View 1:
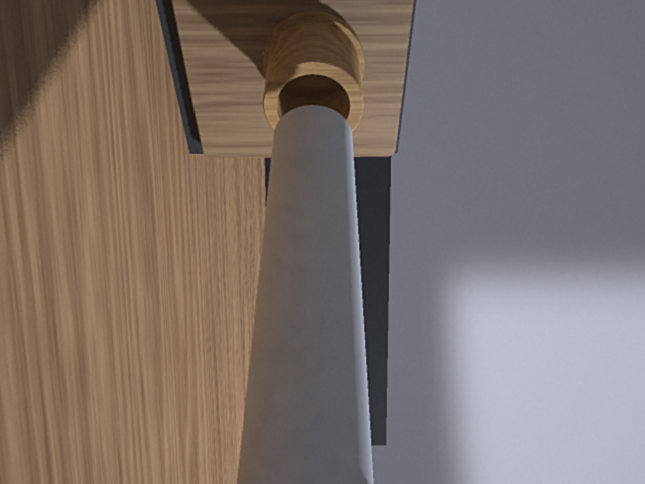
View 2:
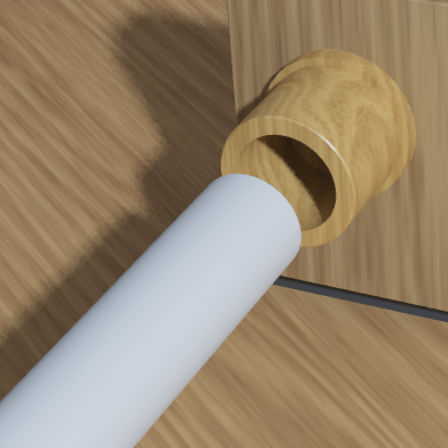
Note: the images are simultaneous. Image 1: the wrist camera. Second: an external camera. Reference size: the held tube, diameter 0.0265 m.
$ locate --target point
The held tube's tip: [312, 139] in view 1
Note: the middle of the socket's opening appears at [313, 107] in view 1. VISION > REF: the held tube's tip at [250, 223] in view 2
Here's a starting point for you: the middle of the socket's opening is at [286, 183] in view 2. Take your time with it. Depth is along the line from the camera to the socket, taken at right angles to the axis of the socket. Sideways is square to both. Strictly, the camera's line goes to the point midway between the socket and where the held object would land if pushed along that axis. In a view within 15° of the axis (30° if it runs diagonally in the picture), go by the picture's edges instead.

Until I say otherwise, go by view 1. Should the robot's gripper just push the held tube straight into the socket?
Yes. It's lined up and straight, so guide it straight in.
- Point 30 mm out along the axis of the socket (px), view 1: [312, 158]
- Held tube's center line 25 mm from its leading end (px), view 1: [311, 187]
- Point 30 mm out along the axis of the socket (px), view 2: [229, 245]
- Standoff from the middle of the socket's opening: 19 mm
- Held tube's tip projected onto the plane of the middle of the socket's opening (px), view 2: [286, 183]
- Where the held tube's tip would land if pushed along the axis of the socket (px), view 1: [313, 107]
